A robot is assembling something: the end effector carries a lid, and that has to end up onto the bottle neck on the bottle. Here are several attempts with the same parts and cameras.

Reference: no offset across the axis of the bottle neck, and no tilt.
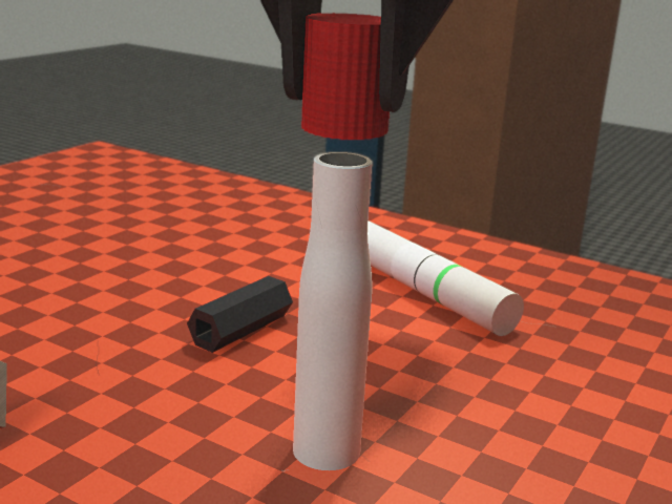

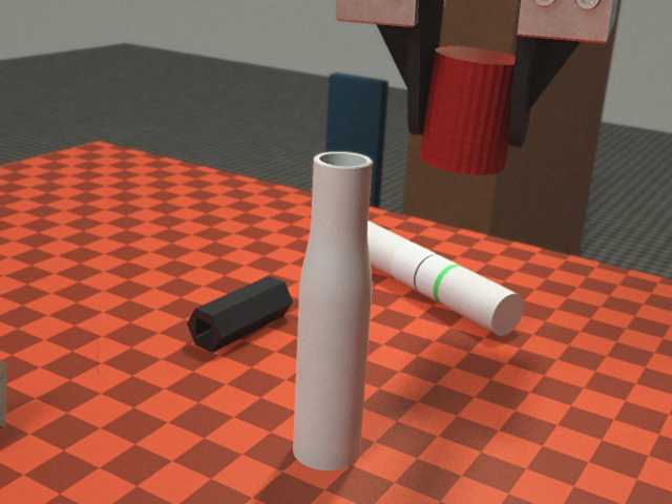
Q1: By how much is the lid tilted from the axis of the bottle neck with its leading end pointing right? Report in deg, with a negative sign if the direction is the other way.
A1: -3
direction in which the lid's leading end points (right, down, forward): [-0.10, 0.92, 0.39]

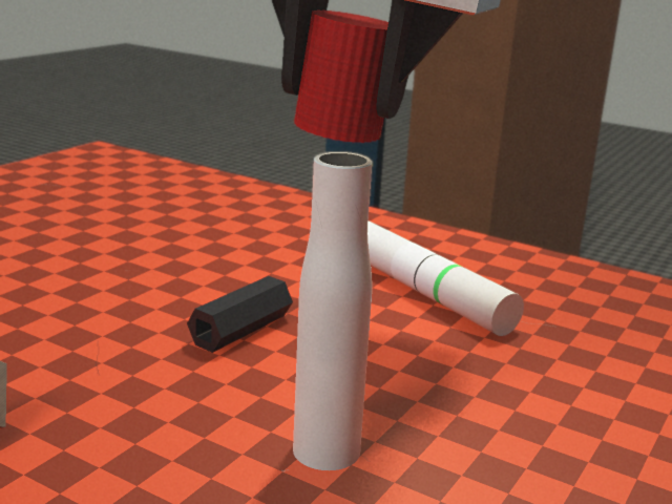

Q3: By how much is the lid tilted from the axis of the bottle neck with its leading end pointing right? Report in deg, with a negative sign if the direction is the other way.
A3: -7
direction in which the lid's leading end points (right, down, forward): [-0.17, 0.91, 0.37]

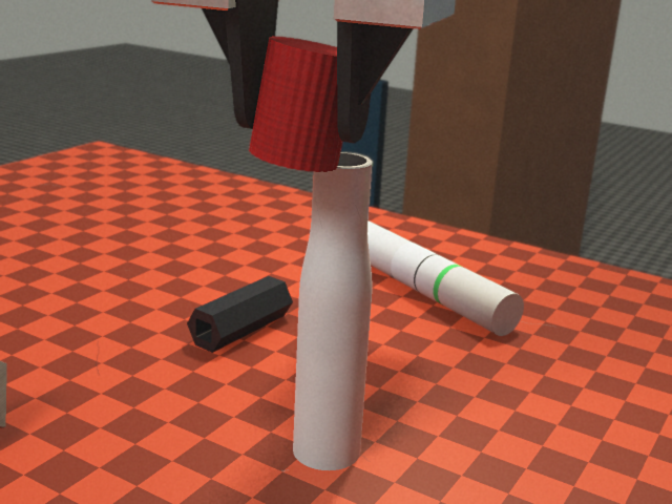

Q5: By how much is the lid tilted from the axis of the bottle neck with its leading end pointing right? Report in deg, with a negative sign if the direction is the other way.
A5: -9
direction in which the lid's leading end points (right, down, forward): [-0.20, 0.92, 0.32]

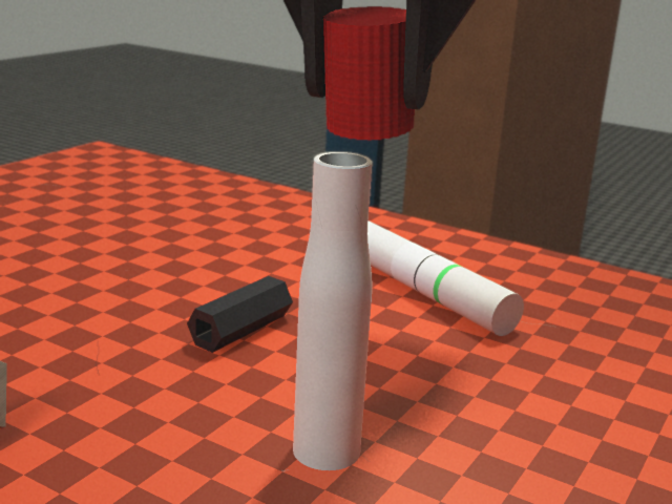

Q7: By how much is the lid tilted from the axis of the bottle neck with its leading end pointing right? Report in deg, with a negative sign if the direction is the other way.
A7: +4
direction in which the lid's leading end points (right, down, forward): [0.03, 0.89, 0.45]

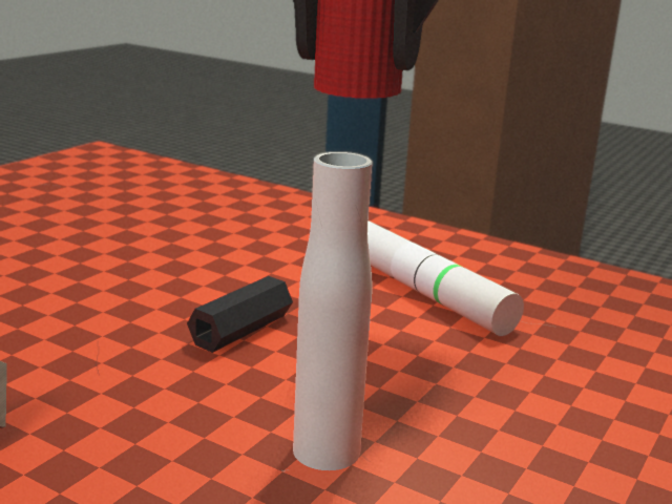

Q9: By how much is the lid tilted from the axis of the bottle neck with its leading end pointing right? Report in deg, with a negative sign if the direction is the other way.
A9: 0
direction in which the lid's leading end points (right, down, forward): [-0.05, 0.93, 0.37]

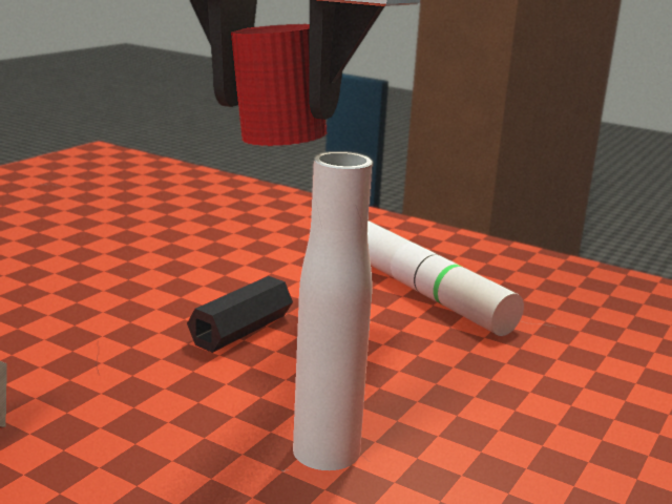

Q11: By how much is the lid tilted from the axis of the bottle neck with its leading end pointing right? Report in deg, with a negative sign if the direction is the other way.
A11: +7
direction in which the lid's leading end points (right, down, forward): [0.07, 0.94, 0.33]
